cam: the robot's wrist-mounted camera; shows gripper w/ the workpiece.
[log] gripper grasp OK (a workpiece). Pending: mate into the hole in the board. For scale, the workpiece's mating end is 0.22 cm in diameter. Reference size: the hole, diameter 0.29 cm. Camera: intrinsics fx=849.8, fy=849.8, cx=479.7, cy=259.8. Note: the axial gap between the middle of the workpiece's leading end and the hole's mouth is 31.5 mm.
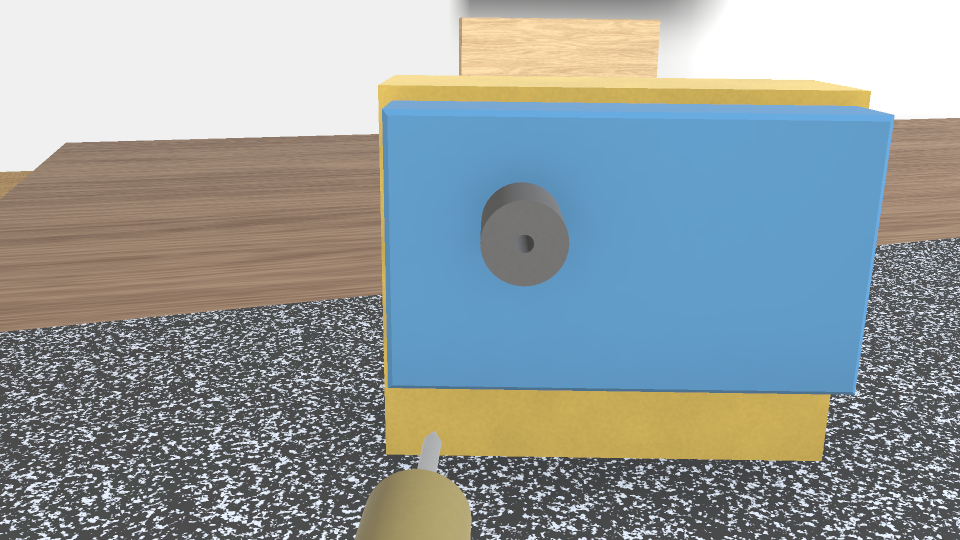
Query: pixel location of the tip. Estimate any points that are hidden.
(434, 432)
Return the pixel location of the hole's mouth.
(524, 243)
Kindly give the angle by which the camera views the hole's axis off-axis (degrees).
15
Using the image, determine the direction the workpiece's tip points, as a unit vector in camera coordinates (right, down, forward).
[0.02, -0.20, 0.98]
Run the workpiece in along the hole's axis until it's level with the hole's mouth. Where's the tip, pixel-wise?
(446, 339)
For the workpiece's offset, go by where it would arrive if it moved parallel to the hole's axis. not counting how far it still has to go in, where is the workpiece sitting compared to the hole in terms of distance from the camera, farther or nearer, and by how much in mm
farther, 15.9 mm
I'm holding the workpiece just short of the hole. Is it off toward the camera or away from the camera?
It's off away from the camera.
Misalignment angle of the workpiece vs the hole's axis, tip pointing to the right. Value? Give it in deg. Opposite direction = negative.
1
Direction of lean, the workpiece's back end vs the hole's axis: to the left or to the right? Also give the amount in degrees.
1° left
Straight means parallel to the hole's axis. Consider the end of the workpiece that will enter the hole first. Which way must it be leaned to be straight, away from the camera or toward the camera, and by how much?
Toward the camera, 5°
